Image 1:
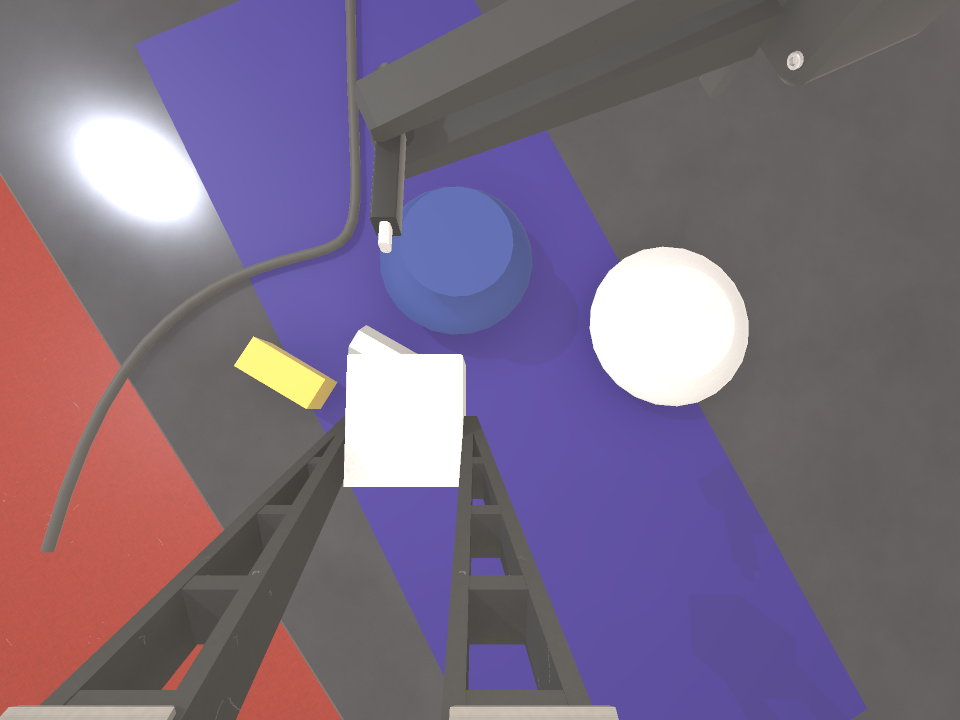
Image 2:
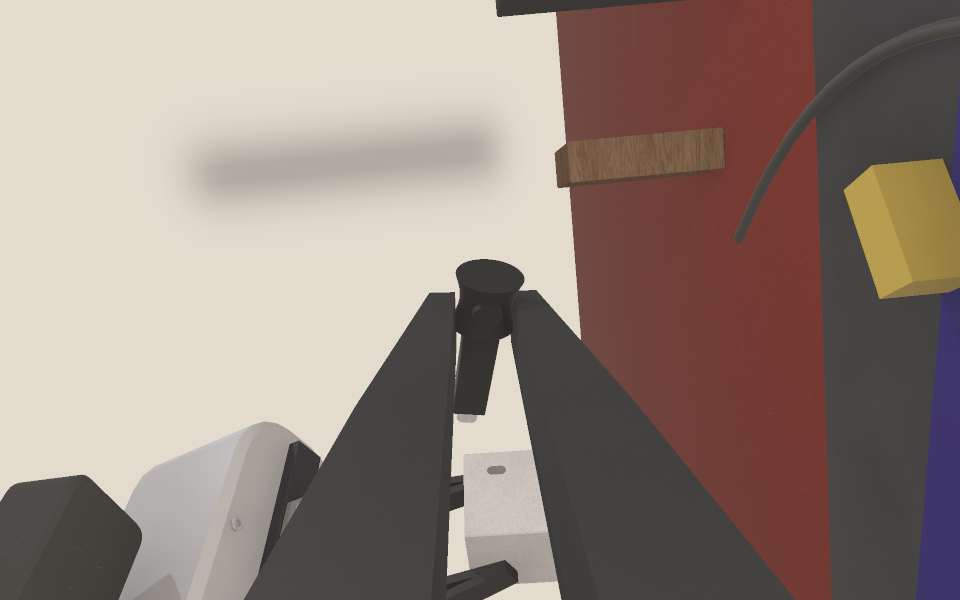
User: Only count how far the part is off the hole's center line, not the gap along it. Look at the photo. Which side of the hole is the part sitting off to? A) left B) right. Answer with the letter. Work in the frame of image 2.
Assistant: A
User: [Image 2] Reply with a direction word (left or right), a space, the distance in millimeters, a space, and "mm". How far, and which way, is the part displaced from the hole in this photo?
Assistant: left 7 mm
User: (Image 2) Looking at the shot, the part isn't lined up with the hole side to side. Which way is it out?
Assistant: Left
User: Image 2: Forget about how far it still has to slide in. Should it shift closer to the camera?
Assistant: No
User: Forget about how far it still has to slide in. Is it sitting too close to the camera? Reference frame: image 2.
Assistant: Yes
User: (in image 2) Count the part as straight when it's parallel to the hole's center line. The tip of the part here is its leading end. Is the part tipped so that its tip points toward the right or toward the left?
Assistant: Its tip points toward the left.
